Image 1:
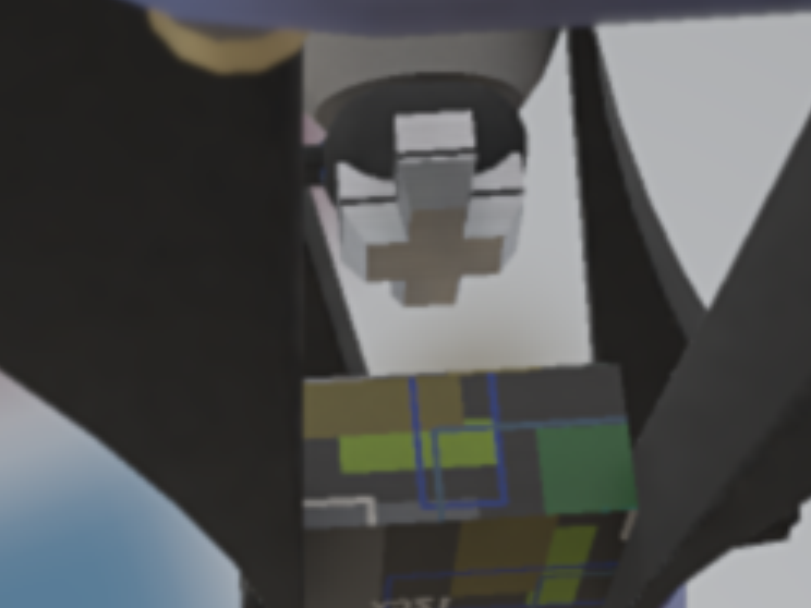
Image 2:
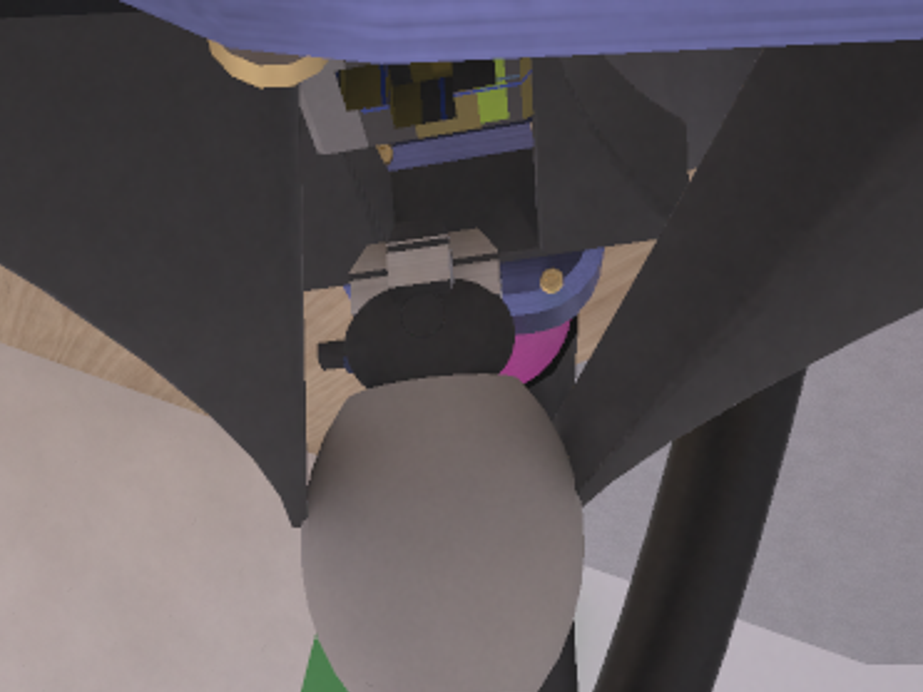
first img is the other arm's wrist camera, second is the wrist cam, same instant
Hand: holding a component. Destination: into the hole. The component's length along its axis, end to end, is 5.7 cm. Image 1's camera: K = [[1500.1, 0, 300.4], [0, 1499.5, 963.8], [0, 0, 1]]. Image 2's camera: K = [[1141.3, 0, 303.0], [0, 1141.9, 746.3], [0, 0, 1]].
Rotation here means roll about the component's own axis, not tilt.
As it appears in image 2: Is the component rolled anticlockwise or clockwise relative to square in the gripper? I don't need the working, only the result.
anticlockwise
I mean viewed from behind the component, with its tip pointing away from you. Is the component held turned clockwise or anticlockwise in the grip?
anticlockwise
